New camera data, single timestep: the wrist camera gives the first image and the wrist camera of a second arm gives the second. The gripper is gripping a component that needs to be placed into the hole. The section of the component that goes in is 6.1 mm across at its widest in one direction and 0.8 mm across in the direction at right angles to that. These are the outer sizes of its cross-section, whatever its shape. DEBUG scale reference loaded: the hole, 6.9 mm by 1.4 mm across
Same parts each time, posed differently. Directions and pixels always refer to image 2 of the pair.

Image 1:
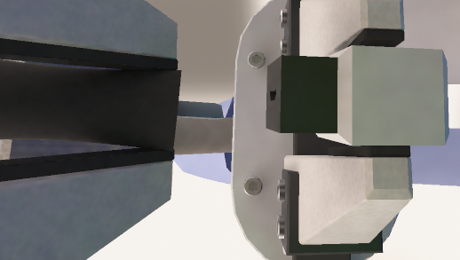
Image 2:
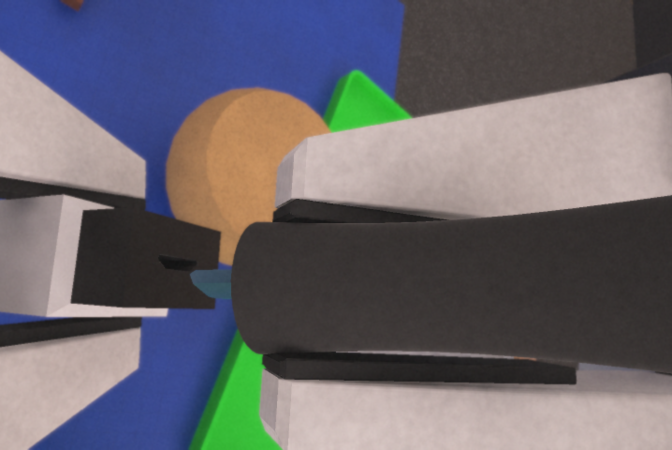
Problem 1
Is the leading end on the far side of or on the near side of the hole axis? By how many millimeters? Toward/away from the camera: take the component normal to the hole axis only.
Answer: 4.8 mm to the near side

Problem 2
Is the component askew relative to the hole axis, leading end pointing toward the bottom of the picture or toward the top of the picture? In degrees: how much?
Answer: 3° down

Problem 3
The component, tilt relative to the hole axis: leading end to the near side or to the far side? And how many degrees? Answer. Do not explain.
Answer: 5° to the near side

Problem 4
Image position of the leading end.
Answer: (201, 287)

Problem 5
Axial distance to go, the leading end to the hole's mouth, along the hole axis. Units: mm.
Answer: 7.1 mm

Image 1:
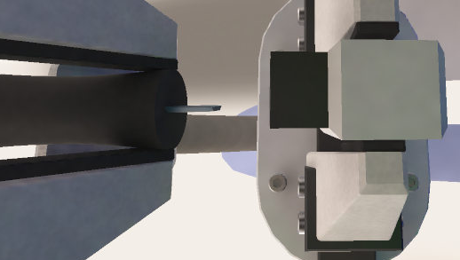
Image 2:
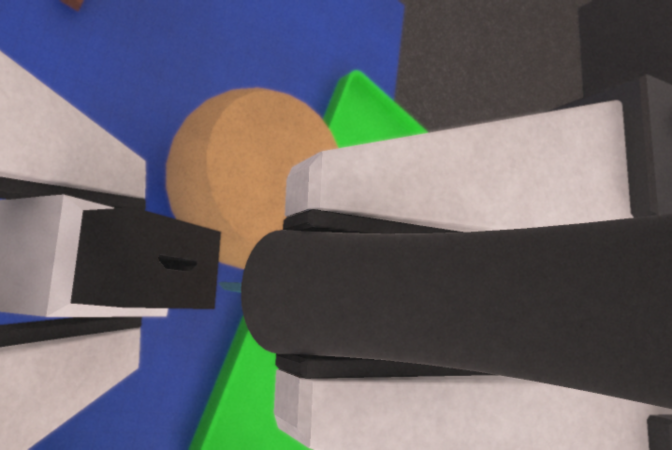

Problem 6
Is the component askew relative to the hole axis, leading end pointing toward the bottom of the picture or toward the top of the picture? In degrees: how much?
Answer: 0°

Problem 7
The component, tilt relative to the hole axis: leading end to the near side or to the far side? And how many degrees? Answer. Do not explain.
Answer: 10° to the far side

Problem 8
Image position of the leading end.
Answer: (234, 288)

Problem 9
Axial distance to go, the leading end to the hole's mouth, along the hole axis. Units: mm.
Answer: 7.8 mm
